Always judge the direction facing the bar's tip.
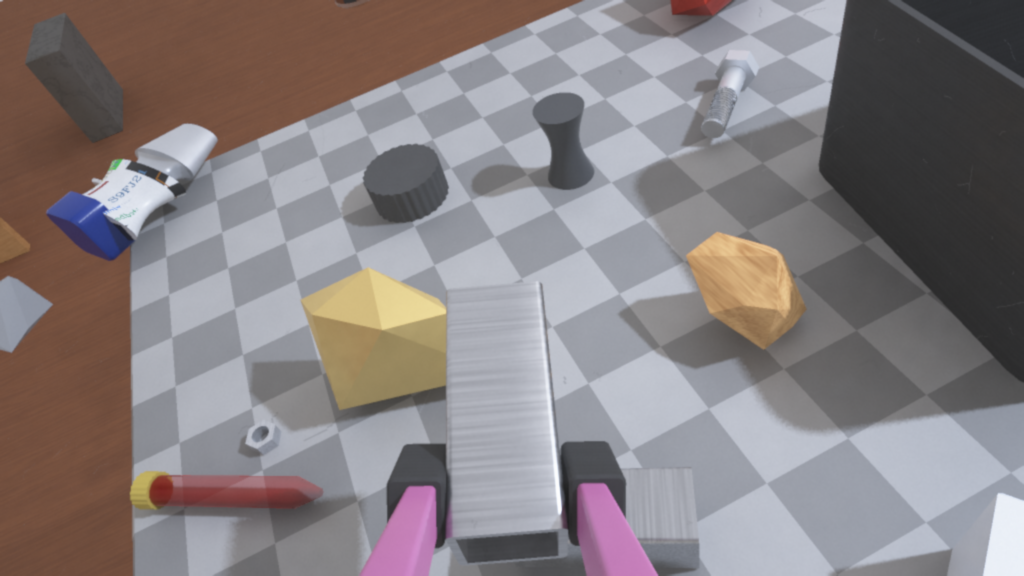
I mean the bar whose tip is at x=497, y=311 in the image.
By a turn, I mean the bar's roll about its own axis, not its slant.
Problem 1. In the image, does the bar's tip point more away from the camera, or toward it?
away
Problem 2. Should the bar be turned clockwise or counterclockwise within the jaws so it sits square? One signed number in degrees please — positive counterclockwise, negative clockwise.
3.8
